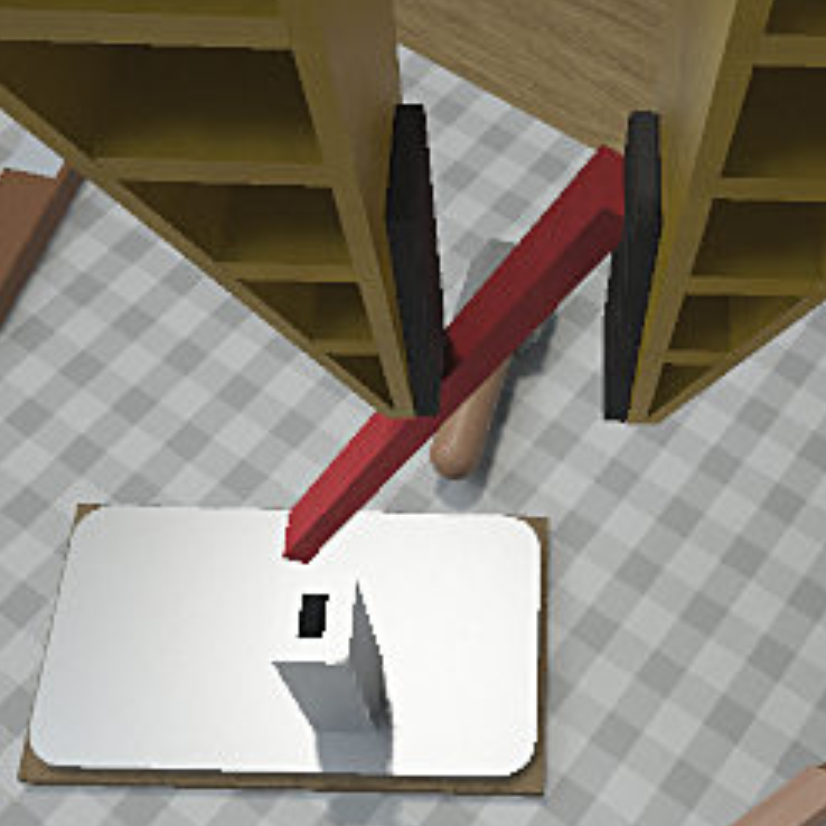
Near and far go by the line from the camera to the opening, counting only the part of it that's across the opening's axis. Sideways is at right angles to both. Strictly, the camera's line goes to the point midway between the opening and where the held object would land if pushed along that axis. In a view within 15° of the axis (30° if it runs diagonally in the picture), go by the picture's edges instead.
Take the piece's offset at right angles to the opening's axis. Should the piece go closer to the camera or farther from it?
Farther
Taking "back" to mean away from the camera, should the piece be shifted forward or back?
back
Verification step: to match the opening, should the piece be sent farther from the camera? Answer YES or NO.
YES
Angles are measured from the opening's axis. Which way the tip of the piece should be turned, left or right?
It should be turned to the right.
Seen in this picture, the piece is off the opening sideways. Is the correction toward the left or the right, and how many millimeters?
Toward the left, 2.3 mm
